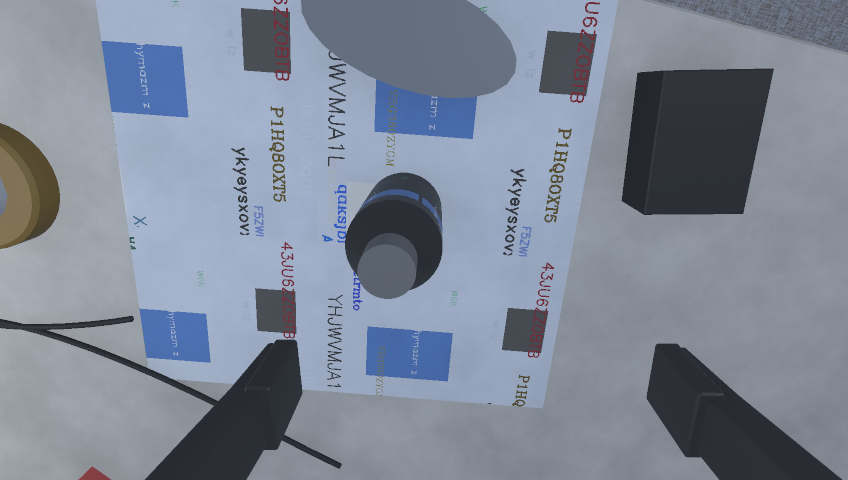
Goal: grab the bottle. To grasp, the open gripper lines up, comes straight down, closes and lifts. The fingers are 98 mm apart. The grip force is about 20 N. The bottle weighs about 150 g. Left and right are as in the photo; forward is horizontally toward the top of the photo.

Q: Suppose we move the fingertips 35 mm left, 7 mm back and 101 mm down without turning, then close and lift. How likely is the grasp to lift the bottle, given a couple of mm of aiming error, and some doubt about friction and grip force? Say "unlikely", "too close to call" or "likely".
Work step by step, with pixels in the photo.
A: Open fingertips: [289, 262] and [486, 262]
Their height above the table: 107 mm
Way in: clear.
The fingers overlap it by 11 mm from their tips.
Width at the pads: 27 mm
Once gripped, the pads press on it head-on.
Weight: about 150 g
Center of mass: [398, 230], 1 mm horizontally from the middle of where it's gripped
The pads can hold that.
Answer: likely

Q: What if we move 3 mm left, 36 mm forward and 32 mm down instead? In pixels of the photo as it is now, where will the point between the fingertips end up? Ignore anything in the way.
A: [459, 214]

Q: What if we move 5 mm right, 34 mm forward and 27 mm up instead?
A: [511, 304]

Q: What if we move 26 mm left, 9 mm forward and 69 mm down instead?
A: [401, 253]

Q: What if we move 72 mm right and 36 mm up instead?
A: [841, 478]

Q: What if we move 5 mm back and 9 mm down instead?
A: [470, 364]

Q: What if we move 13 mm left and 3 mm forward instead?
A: [425, 359]

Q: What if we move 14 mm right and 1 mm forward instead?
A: [525, 366]

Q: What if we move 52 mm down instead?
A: [463, 291]
